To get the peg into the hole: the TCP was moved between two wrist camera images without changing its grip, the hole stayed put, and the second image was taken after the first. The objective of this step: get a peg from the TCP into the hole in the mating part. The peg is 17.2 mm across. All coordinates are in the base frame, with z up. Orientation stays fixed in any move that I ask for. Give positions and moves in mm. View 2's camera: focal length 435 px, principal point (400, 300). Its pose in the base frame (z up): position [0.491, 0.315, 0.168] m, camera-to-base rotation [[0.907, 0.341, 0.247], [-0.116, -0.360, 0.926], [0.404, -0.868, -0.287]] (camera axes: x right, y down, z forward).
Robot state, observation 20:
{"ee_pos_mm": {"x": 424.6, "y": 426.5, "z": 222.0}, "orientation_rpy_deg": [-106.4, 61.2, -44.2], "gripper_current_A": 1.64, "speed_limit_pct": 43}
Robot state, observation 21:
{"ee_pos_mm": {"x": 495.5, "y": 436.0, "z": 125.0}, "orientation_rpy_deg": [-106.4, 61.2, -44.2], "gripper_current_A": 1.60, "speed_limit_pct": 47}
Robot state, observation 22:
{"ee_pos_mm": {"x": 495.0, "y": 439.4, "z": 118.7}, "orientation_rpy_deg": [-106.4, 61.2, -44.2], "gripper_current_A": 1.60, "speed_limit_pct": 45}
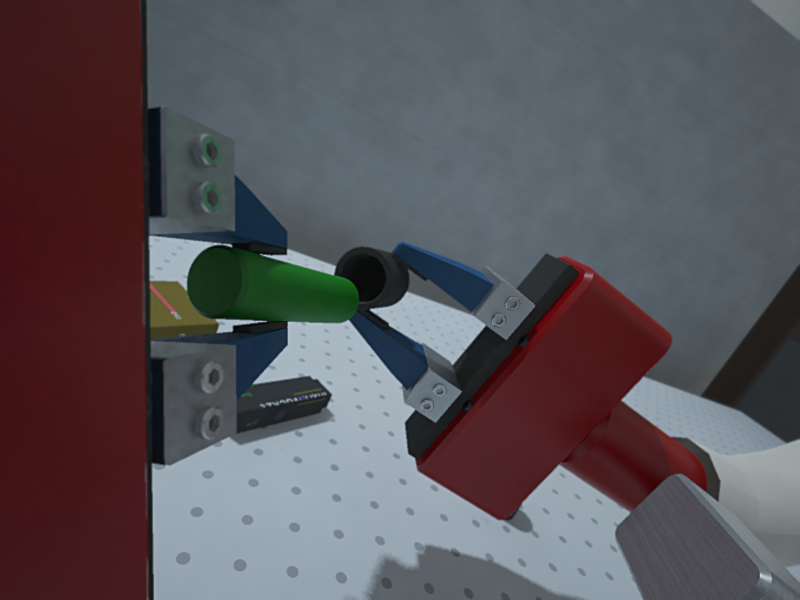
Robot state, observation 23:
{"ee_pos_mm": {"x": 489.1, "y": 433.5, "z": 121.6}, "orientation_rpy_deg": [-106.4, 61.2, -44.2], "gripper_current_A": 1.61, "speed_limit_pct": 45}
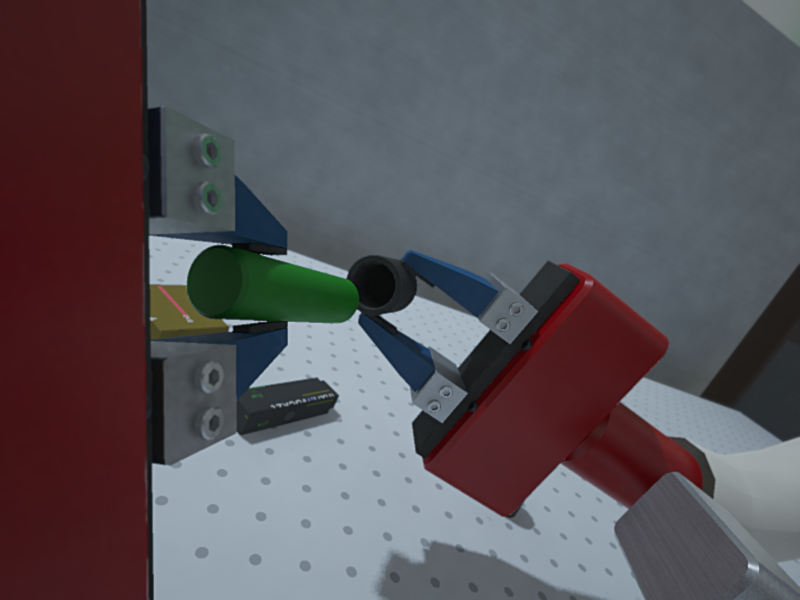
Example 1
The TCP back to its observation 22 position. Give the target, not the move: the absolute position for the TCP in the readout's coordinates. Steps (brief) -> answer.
Now at {"x": 489.1, "y": 433.5, "z": 121.6}
Move by {"x": 5.9, "y": 5.9, "z": -2.9}
x: 489.1 + 5.9 = 495.0
y: 433.5 + 5.9 = 439.4
z: 121.6 - 2.9 = 118.7
=> {"x": 495.0, "y": 439.4, "z": 118.7}
